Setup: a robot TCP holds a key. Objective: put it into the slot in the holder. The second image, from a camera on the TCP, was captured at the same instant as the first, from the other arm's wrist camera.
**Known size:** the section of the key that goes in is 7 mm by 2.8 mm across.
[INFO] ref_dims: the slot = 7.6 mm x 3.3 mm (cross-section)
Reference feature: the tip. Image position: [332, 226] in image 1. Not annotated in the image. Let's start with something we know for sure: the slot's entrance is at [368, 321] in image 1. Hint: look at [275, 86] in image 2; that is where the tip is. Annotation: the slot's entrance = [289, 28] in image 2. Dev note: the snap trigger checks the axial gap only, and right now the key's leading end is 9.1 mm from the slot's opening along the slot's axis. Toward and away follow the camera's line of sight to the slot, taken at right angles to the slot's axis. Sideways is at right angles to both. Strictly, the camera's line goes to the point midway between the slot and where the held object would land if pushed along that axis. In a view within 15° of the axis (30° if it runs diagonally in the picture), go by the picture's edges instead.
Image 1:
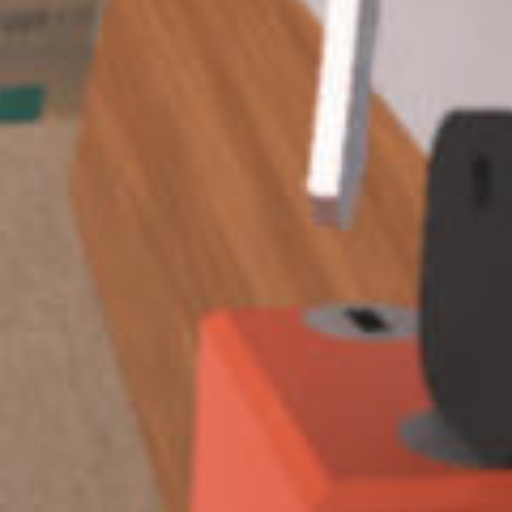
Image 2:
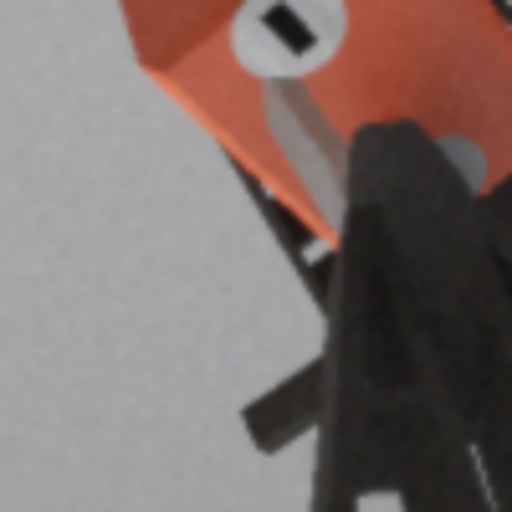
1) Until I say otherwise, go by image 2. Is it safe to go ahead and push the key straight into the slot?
No. Swing the key's back end 5° left and 10° to the far side, pivoting on its tip. Turn it 38° counterclockwise, as seen from its back end. Move the key 4.0 mm right. Then guide it straight in.
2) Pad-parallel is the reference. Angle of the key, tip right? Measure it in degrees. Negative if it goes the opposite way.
-2
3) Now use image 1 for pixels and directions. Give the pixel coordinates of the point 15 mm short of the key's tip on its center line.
[350, 71]
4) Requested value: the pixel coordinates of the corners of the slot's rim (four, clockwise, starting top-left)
[341, 311], [373, 310], [396, 331], [362, 332]
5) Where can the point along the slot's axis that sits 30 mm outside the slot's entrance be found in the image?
[381, 8]
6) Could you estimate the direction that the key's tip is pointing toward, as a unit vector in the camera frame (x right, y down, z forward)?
[-0.13, 0.99, -0.02]
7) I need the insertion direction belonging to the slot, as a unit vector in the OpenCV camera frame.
[0.00, 0.99, 0.13]
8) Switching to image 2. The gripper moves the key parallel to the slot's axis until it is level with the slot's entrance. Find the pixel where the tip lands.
[255, 43]
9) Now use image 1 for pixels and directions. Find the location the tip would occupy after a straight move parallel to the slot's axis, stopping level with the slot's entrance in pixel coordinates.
[327, 318]
